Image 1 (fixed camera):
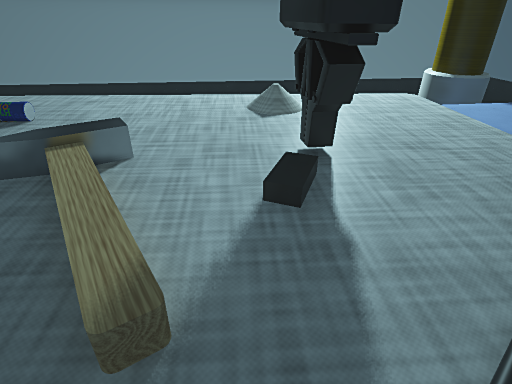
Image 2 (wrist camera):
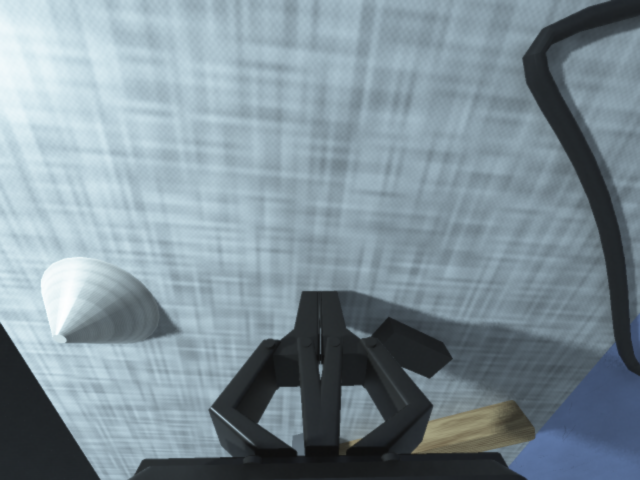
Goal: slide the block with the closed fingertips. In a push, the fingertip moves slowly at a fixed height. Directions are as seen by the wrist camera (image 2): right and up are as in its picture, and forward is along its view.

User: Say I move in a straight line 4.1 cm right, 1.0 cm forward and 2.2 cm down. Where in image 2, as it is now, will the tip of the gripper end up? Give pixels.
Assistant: [384, 335]

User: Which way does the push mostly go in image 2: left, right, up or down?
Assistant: right

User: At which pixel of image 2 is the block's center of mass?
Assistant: [409, 348]

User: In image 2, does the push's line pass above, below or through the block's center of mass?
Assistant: Through it

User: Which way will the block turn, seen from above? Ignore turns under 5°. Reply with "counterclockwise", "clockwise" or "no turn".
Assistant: no turn
